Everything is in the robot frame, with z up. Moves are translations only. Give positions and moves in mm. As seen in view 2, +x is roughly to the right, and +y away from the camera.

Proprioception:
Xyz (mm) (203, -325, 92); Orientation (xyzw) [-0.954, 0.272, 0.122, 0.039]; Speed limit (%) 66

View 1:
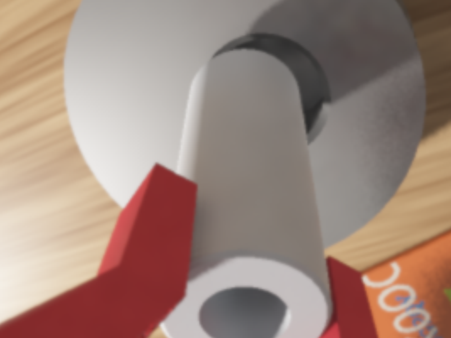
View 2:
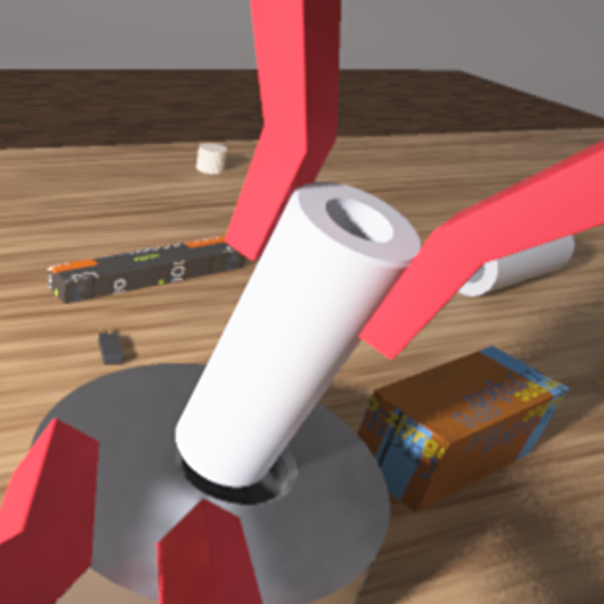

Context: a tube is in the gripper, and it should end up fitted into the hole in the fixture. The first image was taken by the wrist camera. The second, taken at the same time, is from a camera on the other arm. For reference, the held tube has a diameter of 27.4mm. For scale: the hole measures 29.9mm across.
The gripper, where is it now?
(203, -325, 92)

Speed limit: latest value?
66%
